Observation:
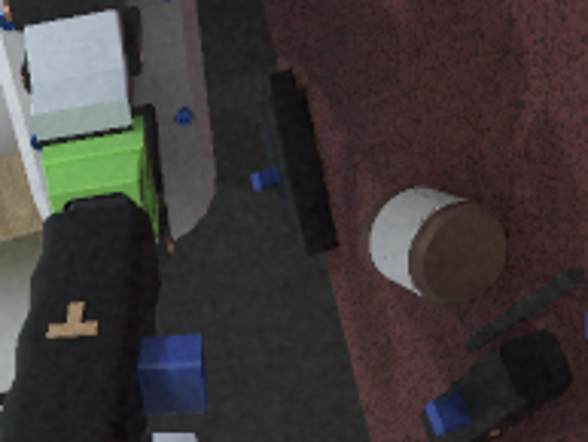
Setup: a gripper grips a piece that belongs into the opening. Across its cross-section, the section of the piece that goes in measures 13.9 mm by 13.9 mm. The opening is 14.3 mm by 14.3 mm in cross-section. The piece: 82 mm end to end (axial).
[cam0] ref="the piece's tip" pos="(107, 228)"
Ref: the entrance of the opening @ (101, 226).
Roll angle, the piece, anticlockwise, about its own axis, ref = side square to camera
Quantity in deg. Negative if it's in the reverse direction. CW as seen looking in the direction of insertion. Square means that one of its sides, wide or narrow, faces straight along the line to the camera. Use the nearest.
16.3
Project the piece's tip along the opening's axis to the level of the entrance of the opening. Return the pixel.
(107, 185)
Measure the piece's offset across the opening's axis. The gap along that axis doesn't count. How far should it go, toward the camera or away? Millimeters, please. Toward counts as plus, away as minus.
-9.8 mm
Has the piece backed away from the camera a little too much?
No
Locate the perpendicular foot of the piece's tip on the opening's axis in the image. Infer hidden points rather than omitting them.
(100, 270)
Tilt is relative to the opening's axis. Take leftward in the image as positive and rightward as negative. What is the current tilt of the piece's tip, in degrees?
-4.4°
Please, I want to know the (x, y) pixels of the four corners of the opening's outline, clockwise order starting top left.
(61, 202), (128, 191), (139, 248), (76, 258)
